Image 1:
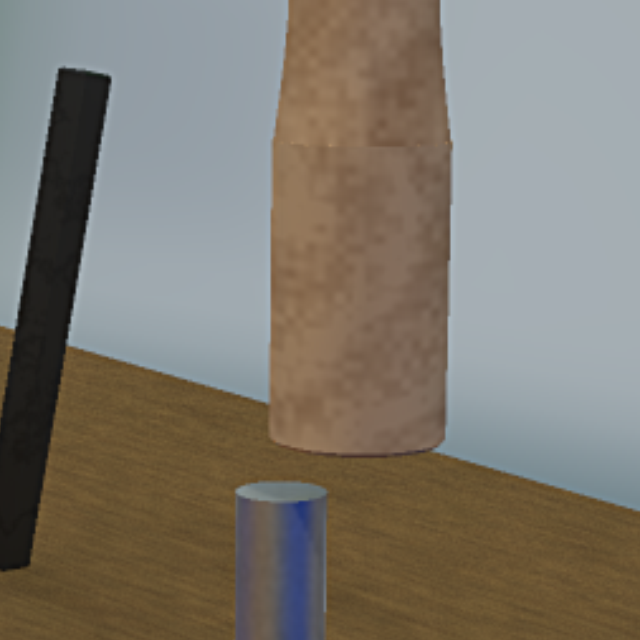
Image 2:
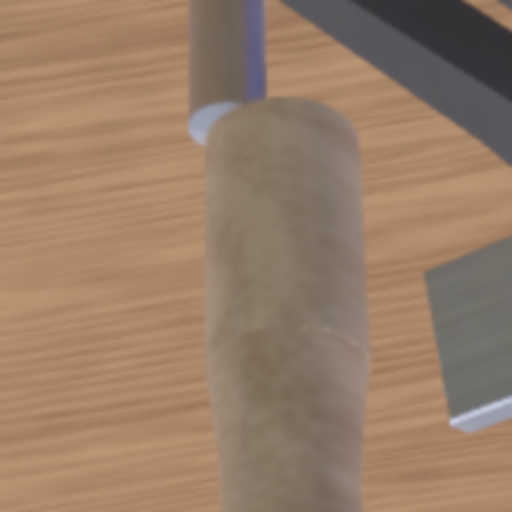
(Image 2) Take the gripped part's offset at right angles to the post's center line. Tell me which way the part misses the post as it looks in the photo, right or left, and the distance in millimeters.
Right, 4.2 millimeters

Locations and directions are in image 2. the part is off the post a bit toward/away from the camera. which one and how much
toward, 2.9 mm

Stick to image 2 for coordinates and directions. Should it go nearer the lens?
No
